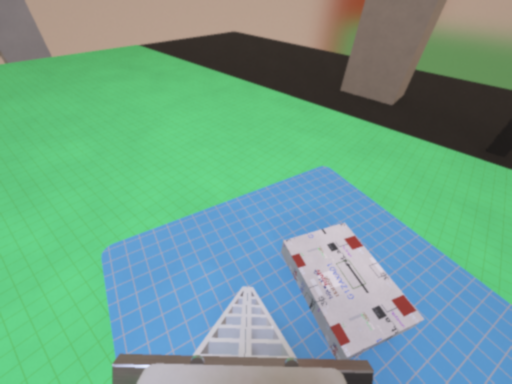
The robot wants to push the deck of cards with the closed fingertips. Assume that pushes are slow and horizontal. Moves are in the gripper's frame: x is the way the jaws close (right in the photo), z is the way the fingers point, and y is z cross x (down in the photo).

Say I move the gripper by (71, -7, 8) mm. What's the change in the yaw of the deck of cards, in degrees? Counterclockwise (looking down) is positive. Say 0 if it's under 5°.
0
